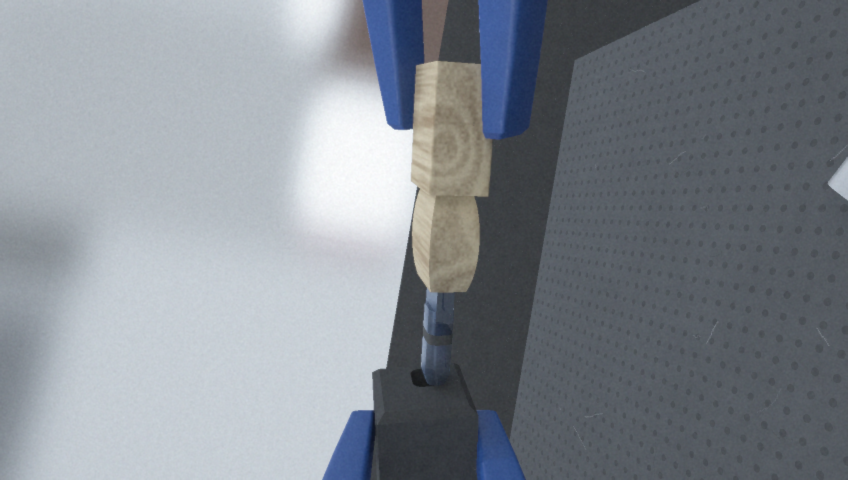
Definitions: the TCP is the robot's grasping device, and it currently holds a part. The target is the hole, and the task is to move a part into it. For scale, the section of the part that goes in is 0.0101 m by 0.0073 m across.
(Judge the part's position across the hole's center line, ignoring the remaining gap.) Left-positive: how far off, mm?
-3 mm

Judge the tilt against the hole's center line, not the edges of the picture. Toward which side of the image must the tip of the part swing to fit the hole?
Right

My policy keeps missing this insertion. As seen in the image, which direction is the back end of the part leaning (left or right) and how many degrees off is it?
Right, 4 degrees

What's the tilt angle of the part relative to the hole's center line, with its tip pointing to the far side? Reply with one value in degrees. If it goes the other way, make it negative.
-4

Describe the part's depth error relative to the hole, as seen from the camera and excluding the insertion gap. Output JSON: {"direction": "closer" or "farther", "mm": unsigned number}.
{"direction": "closer", "mm": 2}

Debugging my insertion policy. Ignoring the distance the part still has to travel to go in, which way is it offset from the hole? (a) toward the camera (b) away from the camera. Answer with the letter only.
a

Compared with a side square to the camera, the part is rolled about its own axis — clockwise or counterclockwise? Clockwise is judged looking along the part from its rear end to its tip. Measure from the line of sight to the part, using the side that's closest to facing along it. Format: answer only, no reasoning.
counterclockwise

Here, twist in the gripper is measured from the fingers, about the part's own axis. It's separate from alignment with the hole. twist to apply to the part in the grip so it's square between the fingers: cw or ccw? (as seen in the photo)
ccw

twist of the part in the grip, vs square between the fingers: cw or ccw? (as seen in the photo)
cw
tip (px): [434, 379]
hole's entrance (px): [424, 377]
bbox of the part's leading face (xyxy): [424, 374, 444, 385]
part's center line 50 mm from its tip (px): [445, 212]
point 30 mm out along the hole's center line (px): [422, 283]
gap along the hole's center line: 0 mm
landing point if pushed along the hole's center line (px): [434, 381]
